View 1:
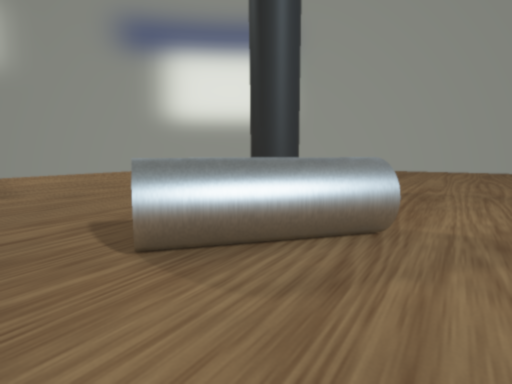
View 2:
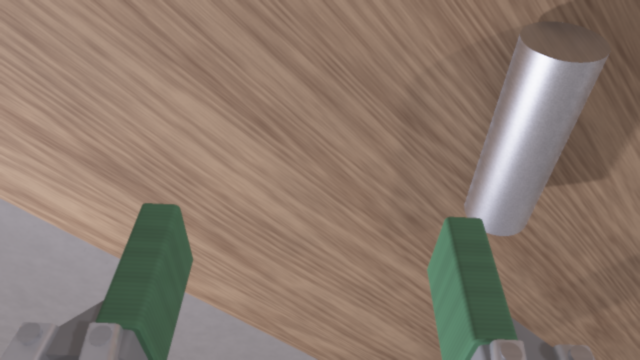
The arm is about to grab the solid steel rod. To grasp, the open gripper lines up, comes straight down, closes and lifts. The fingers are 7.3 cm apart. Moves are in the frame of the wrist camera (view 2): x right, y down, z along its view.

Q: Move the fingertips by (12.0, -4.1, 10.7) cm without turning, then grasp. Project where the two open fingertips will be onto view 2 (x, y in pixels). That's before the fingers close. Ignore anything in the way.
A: (474, 131) and (612, 137)

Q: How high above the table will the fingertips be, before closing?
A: 3.7 cm

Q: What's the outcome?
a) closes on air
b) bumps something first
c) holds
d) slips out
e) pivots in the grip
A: d

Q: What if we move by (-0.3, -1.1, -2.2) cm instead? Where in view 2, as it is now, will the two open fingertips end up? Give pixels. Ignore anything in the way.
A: (147, 200) and (443, 213)

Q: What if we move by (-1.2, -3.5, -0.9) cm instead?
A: (136, 111) and (401, 124)

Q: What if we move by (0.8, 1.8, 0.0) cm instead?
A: (216, 296) and (462, 306)
